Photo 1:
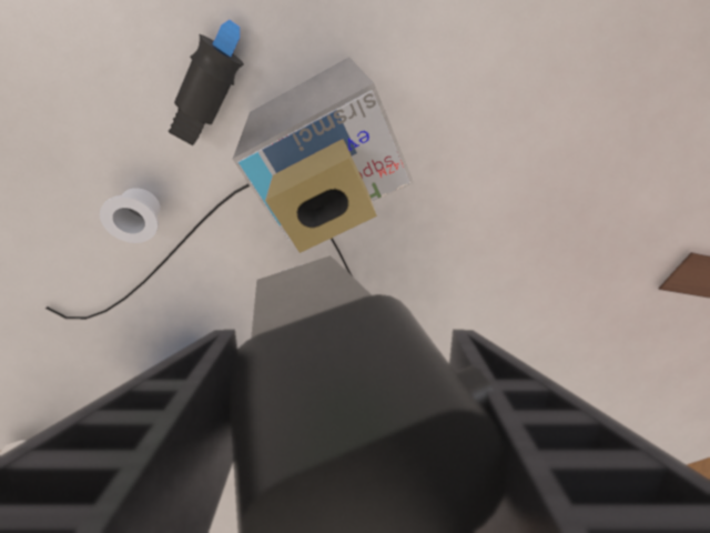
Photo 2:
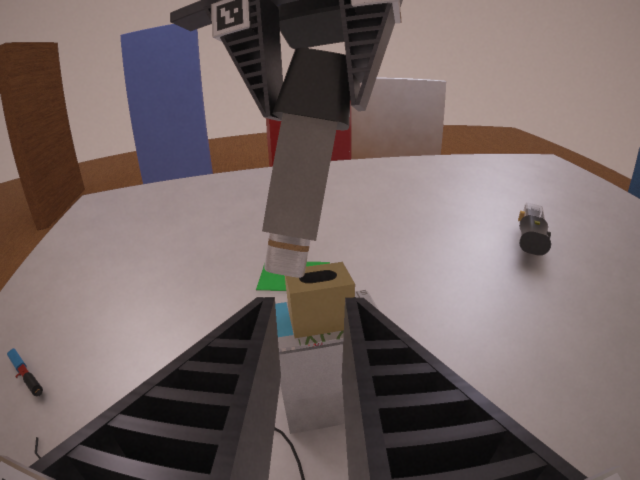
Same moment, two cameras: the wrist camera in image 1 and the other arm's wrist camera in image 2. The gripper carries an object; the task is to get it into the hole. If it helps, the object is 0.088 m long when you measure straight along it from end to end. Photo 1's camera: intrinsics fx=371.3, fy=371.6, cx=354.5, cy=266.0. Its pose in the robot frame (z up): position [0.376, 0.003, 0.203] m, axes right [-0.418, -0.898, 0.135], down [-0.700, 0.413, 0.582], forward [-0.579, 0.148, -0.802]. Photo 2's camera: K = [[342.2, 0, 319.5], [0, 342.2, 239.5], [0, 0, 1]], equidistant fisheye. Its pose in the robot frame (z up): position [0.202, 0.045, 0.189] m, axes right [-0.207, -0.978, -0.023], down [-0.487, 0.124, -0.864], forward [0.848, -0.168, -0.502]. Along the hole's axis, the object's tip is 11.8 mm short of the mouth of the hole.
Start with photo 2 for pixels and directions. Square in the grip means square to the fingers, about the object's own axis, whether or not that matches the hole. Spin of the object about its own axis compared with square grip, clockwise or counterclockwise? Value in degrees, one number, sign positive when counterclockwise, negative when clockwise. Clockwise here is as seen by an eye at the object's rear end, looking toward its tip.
16
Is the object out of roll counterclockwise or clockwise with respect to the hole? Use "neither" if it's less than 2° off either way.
clockwise
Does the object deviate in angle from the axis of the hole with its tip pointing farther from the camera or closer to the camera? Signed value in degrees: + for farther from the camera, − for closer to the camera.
-16
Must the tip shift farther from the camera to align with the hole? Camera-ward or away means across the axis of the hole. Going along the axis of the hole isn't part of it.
yes
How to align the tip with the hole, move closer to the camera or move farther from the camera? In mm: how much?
14.5 mm farther
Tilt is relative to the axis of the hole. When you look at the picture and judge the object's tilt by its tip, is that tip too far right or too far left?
The tip is too far left.
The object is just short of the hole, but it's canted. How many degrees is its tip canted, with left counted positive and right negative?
+14°
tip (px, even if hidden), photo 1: (297, 279)
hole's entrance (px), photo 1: (322, 208)
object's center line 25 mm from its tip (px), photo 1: (306, 301)
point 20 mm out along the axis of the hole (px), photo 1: (324, 237)
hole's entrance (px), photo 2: (318, 276)
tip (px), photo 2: (284, 272)
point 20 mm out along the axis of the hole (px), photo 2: (316, 236)
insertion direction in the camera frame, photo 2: [0.04, 0.90, 0.42]
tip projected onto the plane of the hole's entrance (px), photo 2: (286, 297)
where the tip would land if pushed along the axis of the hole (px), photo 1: (298, 260)
